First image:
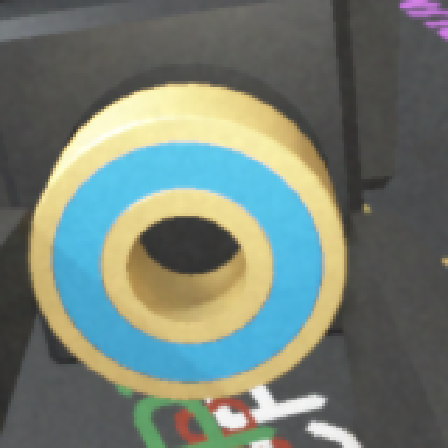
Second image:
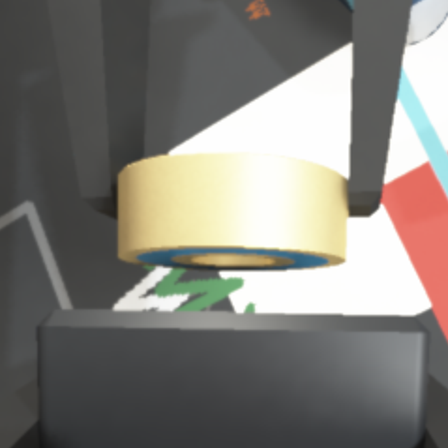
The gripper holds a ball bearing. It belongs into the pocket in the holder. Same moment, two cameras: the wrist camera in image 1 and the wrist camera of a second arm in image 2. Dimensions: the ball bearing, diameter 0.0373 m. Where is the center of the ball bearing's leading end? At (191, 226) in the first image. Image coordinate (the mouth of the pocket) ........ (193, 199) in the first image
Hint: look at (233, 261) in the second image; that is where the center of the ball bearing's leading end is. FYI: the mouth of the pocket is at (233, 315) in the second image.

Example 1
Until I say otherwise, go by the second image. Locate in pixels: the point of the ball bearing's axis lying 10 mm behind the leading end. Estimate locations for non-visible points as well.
(234, 199)
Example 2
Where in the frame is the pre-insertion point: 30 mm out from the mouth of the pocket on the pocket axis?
(235, 129)
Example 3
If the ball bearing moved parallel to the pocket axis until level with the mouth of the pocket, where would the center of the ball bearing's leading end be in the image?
(232, 315)
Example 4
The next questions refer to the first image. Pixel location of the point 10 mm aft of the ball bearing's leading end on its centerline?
(187, 261)
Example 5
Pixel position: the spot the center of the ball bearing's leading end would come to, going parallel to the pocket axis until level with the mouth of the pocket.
(194, 199)
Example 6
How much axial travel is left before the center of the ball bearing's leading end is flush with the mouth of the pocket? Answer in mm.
9.0 mm
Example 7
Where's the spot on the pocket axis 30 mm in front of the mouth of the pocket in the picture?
(182, 306)
